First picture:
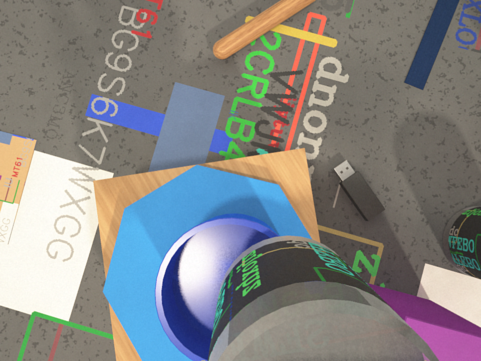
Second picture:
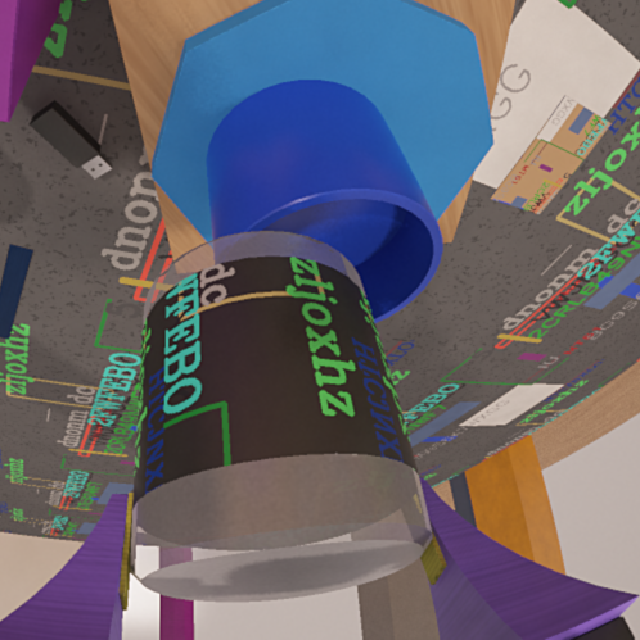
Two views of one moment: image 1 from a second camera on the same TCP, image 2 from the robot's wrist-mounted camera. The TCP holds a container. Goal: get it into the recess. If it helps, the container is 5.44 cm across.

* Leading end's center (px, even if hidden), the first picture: (287, 303)
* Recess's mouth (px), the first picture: (229, 293)
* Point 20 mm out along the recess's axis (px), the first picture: (227, 307)
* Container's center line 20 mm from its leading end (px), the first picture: (295, 327)
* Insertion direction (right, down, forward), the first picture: [0.02, 0.06, 1.00]
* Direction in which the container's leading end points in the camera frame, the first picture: [0.00, -0.06, 1.00]
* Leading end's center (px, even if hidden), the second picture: (254, 310)
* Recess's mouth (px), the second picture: (333, 277)
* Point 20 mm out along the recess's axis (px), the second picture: (348, 340)
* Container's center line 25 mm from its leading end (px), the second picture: (264, 395)
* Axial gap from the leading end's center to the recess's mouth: 11 mm
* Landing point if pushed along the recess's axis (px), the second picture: (249, 276)
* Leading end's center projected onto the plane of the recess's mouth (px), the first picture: (284, 296)
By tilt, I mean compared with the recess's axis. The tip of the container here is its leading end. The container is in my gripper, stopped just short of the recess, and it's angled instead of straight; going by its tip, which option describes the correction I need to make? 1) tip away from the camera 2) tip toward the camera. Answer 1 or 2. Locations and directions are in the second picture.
2
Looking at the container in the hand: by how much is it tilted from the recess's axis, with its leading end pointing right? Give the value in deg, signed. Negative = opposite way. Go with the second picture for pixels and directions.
-1
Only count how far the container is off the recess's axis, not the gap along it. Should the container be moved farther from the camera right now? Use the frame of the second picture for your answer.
Yes
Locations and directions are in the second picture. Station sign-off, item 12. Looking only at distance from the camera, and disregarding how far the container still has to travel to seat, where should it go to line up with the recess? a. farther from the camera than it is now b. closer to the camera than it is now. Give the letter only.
a
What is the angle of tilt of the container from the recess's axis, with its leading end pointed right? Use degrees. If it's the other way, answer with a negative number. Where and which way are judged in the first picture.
-1
